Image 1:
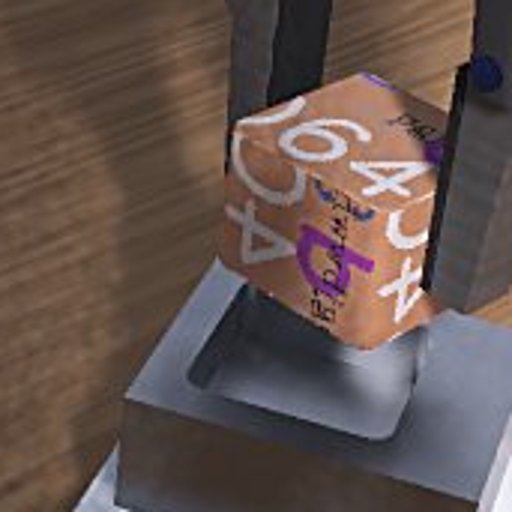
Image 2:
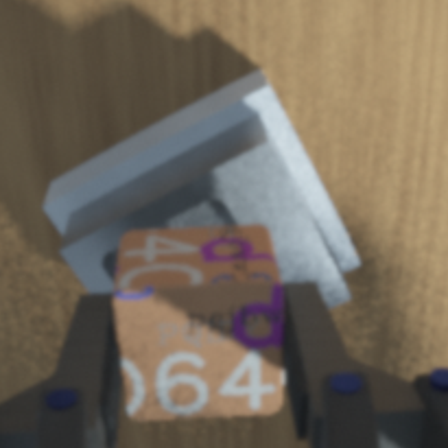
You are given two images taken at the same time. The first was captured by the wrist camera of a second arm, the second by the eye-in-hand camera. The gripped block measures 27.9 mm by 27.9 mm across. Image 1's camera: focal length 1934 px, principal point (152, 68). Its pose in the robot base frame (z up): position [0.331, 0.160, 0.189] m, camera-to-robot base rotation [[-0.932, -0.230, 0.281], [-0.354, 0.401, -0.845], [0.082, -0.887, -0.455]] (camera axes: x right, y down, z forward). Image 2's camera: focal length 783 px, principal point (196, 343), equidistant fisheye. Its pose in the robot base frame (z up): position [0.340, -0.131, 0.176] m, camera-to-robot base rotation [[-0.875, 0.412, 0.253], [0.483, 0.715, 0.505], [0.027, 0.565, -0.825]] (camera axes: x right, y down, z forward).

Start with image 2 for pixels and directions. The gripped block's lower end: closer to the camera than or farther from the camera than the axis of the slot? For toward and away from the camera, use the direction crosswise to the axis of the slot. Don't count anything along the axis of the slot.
Closer
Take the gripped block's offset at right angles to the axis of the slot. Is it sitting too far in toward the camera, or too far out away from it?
Too far in toward the camera
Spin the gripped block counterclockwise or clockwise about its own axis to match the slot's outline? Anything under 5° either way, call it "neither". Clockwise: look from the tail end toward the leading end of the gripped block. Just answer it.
Counterclockwise
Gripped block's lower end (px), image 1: (354, 272)
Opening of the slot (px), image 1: (313, 355)
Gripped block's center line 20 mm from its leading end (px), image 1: (373, 145)
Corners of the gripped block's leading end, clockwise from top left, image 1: (211, 260), (346, 198), (498, 284), (364, 356)
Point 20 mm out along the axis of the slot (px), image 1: (331, 232)
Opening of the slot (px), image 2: (191, 280)
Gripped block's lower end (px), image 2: (198, 291)
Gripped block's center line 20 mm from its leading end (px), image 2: (201, 351)
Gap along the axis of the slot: 12.5 mm
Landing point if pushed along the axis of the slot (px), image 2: (196, 260)
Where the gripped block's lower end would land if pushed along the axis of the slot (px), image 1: (343, 347)
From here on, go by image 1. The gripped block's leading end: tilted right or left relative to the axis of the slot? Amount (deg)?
0°
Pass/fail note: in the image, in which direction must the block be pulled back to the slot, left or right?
Left
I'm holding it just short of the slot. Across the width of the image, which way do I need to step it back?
To the left.
